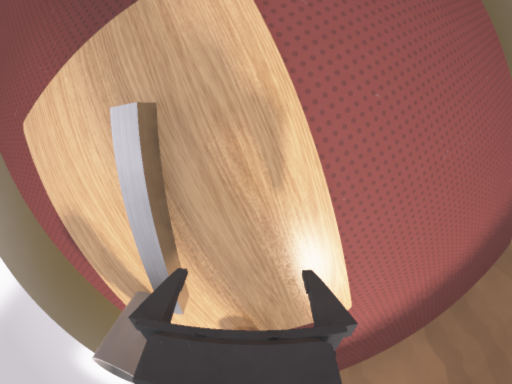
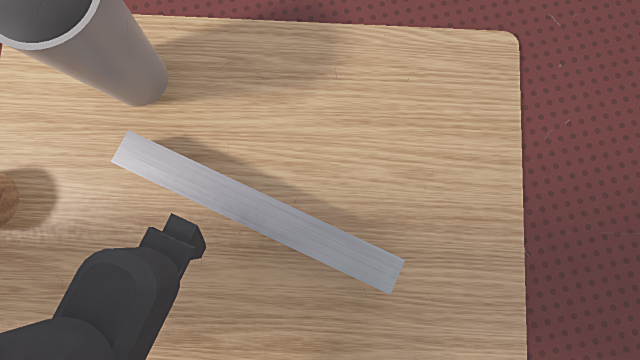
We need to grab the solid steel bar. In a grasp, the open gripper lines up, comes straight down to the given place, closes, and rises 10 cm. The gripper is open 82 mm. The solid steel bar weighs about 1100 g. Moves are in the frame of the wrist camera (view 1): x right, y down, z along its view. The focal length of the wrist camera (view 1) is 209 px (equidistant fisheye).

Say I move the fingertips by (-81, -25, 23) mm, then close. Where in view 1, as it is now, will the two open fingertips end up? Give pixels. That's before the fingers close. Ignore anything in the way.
(115, 226) and (196, 230)

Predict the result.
It's held firmly, and lifts cleanly.

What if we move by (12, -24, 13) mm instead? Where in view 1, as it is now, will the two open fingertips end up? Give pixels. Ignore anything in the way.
(205, 235) and (314, 234)

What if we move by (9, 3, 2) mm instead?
(200, 274) and (312, 273)

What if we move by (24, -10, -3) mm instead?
(219, 261) and (336, 258)

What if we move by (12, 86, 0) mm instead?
(212, 357) and (307, 356)

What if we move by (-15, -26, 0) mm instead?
(166, 235) and (282, 237)

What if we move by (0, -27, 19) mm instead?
(193, 229) and (298, 230)

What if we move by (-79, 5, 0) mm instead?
(105, 264) and (191, 277)

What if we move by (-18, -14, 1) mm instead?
(164, 250) and (276, 254)
